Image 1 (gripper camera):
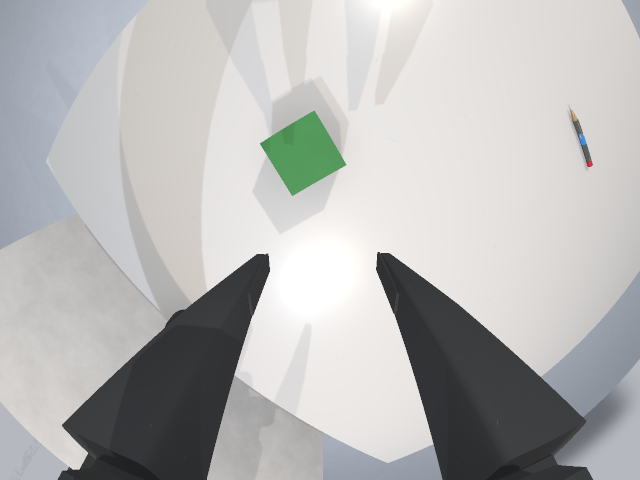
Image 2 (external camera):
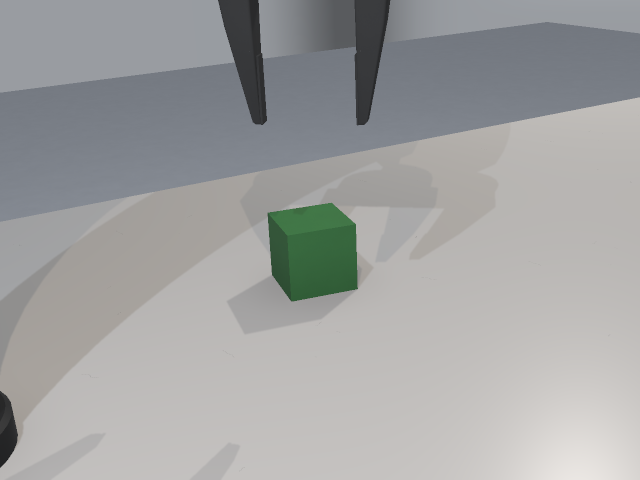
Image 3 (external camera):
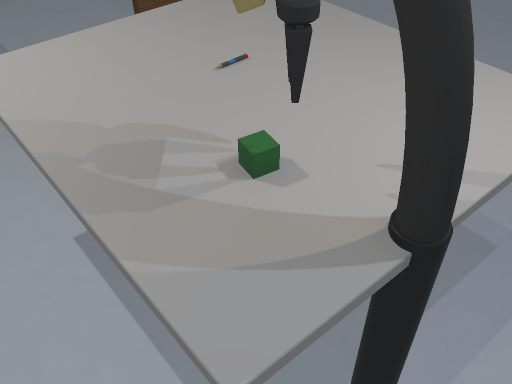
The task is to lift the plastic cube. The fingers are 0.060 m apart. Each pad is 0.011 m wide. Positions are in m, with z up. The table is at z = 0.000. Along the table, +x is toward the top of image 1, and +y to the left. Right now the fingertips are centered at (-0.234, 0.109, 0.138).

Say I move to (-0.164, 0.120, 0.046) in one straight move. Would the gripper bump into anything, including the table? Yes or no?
Yes

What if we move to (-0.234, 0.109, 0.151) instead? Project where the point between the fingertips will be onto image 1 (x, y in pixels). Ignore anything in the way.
(323, 272)

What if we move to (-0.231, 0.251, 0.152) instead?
(103, 260)

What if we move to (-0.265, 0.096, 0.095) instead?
(340, 274)

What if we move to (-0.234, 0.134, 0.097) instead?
(287, 236)

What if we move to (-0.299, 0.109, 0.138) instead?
(322, 349)

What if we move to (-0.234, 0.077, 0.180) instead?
(398, 303)

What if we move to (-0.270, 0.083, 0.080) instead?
(354, 271)

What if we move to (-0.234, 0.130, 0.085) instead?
(294, 231)
